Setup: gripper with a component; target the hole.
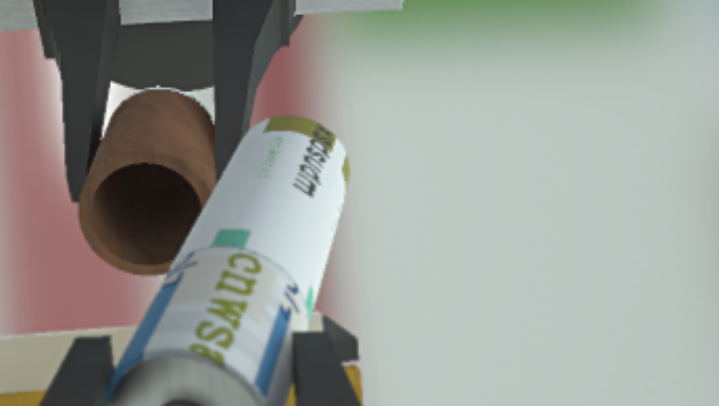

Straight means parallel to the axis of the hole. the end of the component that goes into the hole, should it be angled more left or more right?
left
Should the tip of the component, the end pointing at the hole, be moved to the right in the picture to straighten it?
No
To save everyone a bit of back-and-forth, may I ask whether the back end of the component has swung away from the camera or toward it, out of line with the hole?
Away
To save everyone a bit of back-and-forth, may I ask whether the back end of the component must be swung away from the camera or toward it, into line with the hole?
Toward
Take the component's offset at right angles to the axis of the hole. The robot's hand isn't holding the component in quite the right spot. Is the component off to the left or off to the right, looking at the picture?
It's off to the right.
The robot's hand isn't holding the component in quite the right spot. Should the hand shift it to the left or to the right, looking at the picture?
It should shift it to the left.
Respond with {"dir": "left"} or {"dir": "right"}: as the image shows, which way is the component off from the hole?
{"dir": "right"}
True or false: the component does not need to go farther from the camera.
False
